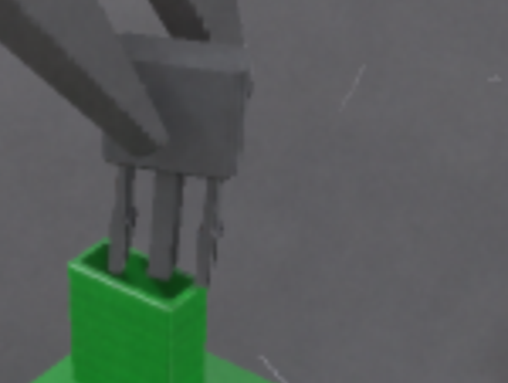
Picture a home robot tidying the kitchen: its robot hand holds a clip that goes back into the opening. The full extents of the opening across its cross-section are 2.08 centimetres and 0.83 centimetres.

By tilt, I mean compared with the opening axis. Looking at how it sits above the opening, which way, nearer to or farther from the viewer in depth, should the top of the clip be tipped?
Toward the viewer
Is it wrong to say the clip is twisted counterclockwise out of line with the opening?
No
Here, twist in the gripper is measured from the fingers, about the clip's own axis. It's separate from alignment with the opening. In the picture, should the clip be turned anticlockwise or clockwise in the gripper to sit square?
clockwise
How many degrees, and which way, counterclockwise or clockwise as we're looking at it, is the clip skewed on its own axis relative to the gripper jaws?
31 degrees counterclockwise
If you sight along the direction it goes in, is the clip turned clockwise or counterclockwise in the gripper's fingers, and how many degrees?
Counterclockwise, 31 degrees
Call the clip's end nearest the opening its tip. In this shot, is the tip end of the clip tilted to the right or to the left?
It's tilted to the left.
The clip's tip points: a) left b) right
a
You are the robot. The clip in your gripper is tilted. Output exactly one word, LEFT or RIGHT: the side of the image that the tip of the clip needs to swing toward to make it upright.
RIGHT
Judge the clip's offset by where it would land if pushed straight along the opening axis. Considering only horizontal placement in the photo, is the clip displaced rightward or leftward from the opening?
It's displaced rightward.
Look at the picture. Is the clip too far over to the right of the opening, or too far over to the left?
right
